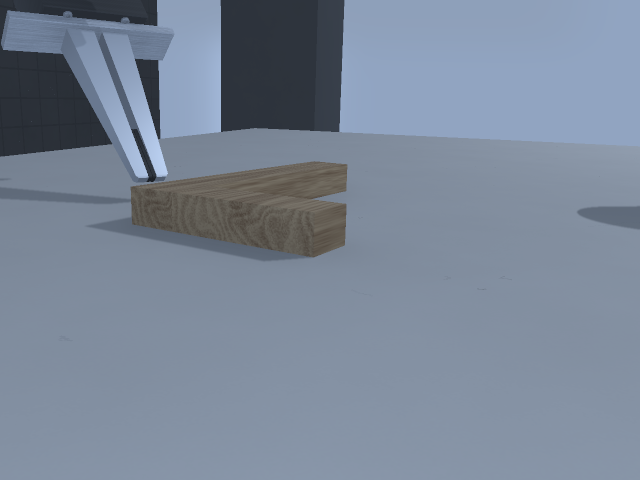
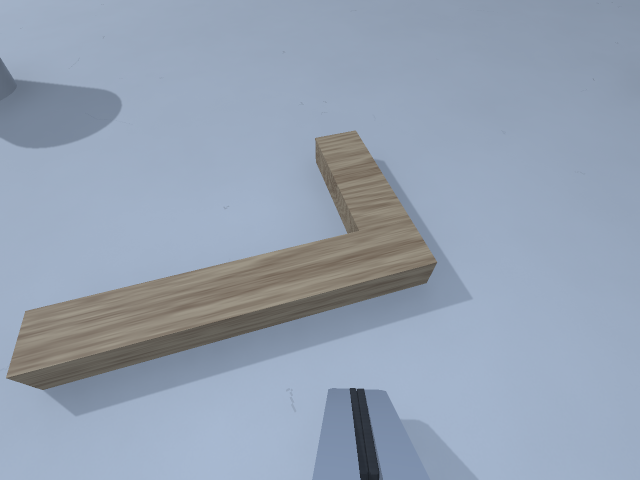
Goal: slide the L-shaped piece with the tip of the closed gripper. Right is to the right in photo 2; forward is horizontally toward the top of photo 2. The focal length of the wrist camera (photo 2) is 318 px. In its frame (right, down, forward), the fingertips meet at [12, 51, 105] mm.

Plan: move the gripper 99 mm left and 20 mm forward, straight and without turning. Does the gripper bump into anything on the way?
Yes.
